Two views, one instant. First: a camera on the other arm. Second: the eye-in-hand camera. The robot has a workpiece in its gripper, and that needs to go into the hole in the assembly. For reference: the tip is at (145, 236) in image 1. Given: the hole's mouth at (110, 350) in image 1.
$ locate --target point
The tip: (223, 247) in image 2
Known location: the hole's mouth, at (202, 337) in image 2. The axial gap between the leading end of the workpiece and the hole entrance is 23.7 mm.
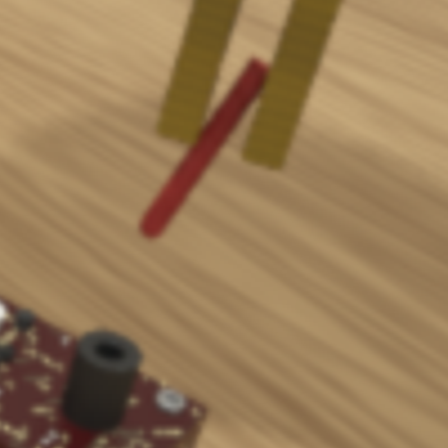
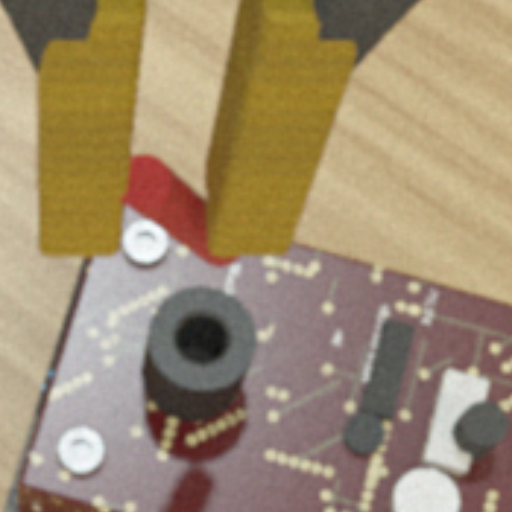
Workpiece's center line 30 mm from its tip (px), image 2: (150, 187)
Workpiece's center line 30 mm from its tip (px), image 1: (253, 78)
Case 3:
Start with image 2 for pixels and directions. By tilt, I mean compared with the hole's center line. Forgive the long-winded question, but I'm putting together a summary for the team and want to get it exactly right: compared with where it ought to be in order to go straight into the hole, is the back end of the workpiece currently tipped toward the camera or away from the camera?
Toward
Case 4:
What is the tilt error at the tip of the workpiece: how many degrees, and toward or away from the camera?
15.2° away from the camera
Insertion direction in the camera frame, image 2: [-0.03, 0.28, 0.96]
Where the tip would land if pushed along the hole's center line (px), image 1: (108, 354)
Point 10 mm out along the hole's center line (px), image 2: (211, 307)
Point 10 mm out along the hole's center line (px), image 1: (124, 301)
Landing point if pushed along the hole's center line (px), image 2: (201, 325)
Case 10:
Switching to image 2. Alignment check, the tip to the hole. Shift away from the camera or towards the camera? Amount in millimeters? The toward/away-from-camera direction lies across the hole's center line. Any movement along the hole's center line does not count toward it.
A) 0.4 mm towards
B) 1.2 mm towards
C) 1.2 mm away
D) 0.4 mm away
B
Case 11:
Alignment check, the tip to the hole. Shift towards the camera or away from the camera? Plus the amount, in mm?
Towards, 1.2 mm
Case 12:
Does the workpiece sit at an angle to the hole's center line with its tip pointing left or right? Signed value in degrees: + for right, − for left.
12.2
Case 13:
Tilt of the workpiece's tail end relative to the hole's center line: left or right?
Left
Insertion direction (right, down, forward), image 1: [-0.15, 0.80, 0.58]
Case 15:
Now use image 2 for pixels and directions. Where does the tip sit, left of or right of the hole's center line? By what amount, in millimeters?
Left, 0.4 mm
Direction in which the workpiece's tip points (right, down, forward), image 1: [-0.46, 0.76, 0.45]
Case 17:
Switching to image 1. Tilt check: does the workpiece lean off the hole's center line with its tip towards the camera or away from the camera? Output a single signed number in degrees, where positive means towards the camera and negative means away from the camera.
10.3
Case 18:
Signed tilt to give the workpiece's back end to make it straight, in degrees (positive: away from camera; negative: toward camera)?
-10.3°
